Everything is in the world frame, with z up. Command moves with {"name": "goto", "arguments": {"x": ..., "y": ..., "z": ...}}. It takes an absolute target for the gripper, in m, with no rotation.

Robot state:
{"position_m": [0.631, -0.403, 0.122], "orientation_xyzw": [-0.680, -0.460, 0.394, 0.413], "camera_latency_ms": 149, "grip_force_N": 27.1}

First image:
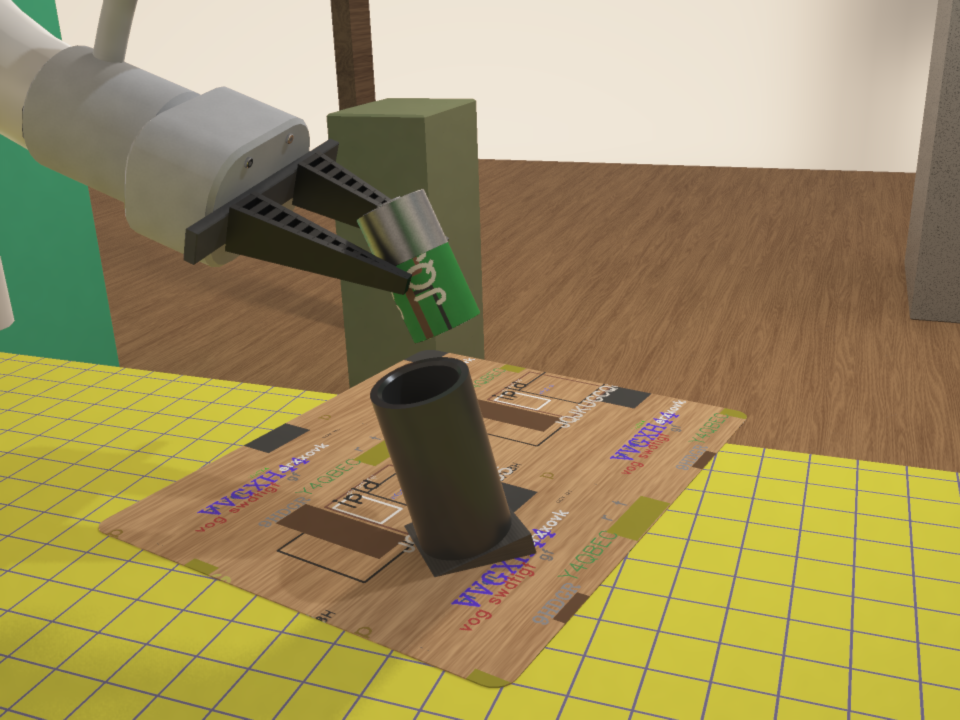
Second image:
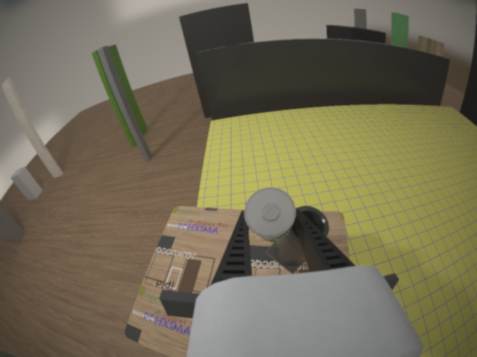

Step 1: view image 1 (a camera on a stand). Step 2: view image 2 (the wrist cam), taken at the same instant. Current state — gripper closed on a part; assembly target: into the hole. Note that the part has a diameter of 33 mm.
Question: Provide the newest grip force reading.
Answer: 27.1 N
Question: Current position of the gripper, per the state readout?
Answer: [0.631, -0.403, 0.122]
